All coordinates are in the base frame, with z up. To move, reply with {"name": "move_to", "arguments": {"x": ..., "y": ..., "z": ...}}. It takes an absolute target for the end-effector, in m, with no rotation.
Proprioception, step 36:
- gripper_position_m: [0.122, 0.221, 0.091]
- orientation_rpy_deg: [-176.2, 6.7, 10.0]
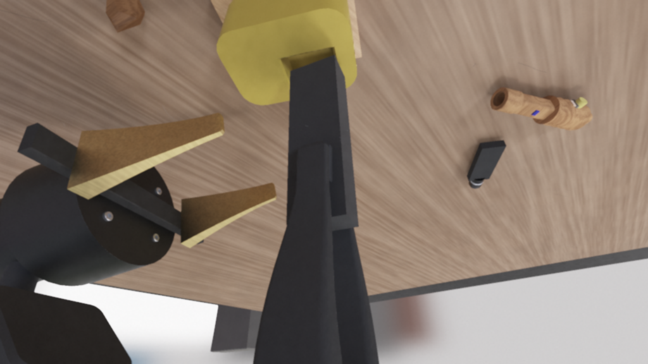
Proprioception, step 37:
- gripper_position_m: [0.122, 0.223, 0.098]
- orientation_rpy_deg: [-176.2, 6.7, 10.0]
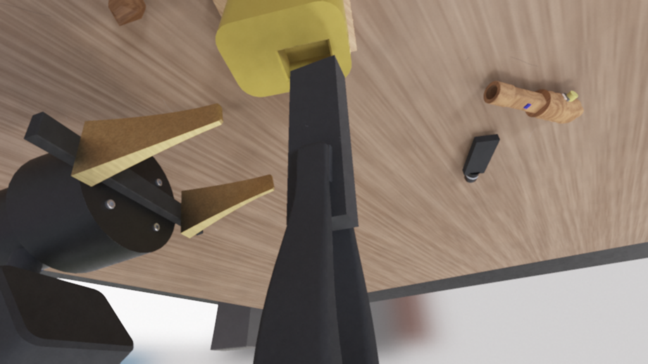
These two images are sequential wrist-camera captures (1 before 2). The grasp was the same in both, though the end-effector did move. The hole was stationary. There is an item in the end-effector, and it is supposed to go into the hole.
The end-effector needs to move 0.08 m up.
{"name": "move_to", "arguments": {"x": 0.122, "y": 0.223, "z": 0.178}}

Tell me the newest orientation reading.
[-176.2, 6.7, 10.0]
